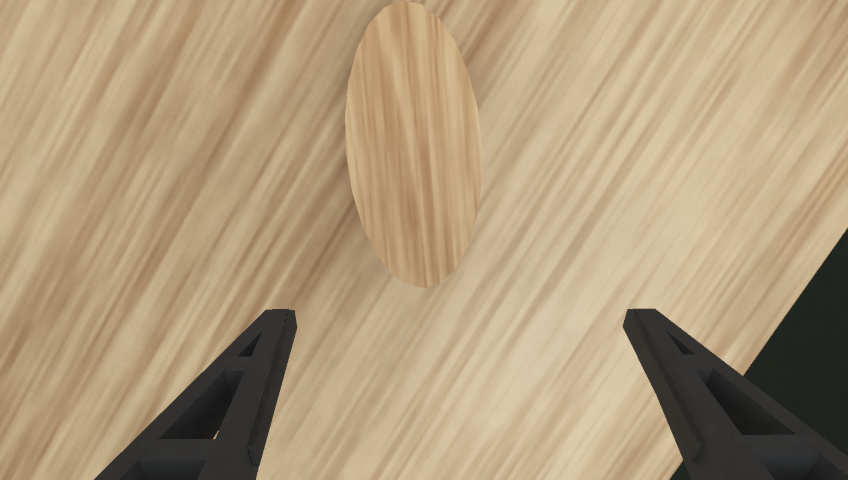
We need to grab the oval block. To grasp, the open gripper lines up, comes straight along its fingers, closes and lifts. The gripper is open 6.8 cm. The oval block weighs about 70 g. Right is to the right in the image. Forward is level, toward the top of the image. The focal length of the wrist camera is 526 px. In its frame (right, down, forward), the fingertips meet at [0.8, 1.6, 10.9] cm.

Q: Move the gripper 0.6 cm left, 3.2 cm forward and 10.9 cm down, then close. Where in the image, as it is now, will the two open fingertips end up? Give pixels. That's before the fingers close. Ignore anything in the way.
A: [338, 166] and [506, 167]

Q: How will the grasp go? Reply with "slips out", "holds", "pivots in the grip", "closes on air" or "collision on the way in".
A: holds

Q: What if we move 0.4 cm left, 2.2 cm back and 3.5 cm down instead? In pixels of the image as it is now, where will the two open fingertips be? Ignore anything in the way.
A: [313, 362] and [558, 361]

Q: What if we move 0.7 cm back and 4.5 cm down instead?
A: [331, 298] and [561, 298]

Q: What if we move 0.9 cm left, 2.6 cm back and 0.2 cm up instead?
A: [254, 443] and [577, 441]

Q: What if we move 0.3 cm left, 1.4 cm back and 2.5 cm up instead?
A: [245, 448] and [661, 444]
